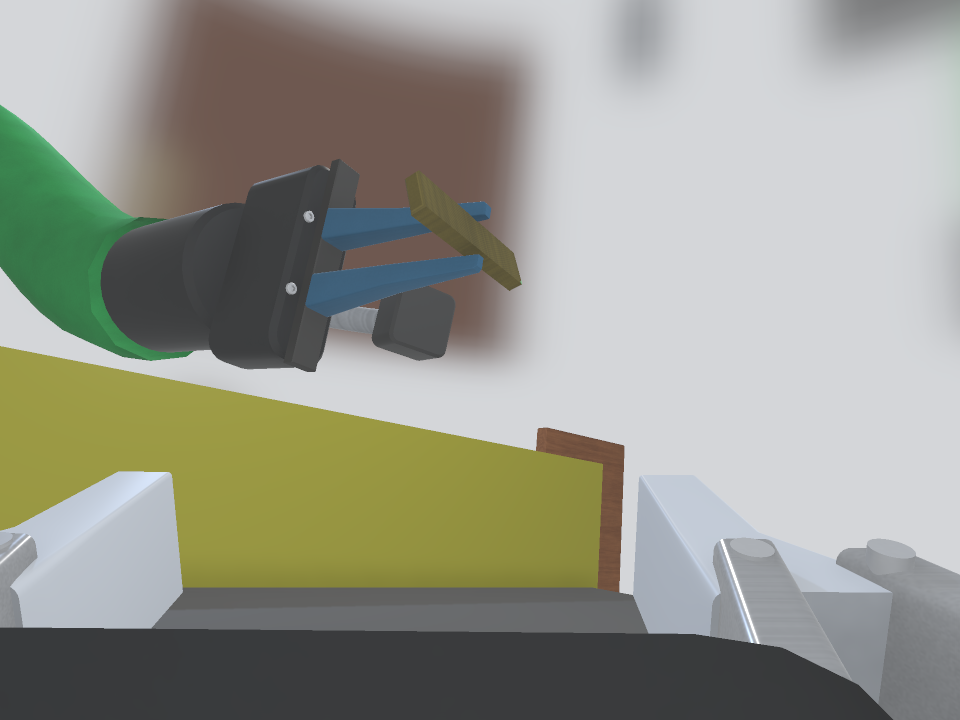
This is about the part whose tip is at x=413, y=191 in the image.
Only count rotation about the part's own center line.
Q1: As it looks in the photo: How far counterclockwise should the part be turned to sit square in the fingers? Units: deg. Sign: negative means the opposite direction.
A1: -22
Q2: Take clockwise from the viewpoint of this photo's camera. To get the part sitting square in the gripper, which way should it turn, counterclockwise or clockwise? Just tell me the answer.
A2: Clockwise
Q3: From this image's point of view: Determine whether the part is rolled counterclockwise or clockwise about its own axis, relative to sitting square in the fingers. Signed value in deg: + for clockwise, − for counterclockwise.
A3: -22
